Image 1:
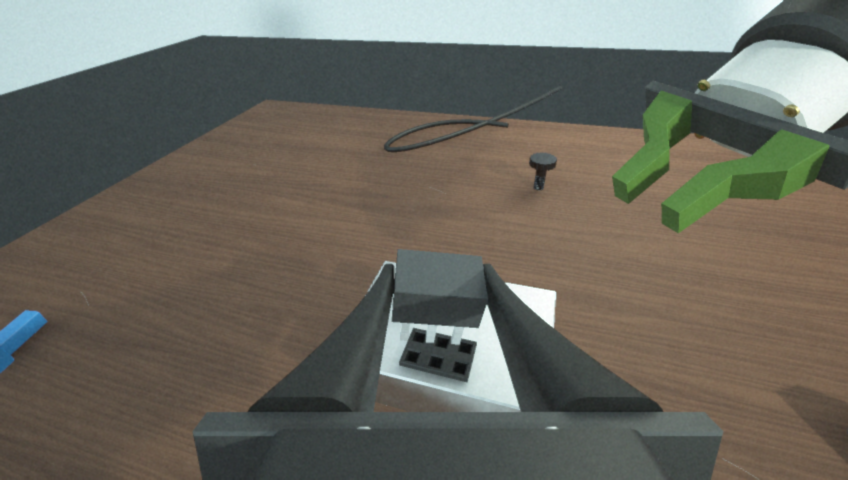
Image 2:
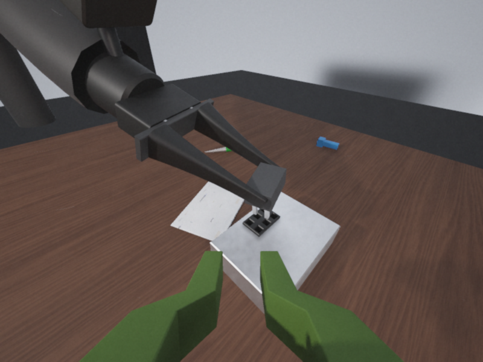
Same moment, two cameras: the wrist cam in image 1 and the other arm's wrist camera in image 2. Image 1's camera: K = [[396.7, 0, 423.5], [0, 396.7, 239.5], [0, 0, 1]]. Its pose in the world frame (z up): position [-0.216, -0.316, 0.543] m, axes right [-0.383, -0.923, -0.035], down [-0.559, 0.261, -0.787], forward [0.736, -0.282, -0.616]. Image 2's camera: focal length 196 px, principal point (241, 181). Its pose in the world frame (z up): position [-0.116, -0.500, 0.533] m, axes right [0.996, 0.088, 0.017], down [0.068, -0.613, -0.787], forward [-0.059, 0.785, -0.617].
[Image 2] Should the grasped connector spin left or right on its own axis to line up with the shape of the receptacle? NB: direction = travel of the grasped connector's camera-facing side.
Left
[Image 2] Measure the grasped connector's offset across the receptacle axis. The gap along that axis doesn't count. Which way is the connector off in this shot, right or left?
It's off to the right.
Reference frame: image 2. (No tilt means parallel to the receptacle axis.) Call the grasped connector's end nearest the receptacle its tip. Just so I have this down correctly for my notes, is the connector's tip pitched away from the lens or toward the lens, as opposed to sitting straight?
Away
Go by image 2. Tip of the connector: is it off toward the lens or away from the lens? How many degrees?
Away from the lens, 7.4°
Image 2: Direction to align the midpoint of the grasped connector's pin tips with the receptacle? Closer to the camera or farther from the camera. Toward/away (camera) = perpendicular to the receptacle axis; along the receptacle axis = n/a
Closer
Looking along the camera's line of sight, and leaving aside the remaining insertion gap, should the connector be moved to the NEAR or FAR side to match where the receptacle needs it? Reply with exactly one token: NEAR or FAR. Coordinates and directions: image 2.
NEAR
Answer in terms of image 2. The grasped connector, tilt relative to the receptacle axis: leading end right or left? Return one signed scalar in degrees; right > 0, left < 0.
+5.1
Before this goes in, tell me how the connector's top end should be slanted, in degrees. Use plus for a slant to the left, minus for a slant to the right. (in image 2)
-5.1°
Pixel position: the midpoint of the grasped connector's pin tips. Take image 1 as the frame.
(429, 328)
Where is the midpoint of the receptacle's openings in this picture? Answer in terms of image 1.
(438, 351)
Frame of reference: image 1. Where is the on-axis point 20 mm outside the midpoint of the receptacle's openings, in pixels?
(438, 324)
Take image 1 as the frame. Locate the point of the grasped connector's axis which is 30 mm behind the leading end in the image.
(438, 285)
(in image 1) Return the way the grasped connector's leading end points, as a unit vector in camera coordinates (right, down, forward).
[-0.11, 0.75, 0.65]
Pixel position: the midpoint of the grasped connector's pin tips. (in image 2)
(265, 205)
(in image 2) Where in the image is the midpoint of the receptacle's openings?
(261, 218)
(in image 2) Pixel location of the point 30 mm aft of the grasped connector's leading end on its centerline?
(265, 184)
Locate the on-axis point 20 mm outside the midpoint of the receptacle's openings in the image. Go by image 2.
(263, 205)
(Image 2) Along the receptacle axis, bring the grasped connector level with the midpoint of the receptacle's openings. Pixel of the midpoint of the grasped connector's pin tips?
(264, 216)
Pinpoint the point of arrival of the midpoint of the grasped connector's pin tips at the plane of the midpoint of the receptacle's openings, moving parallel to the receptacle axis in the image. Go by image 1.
(430, 349)
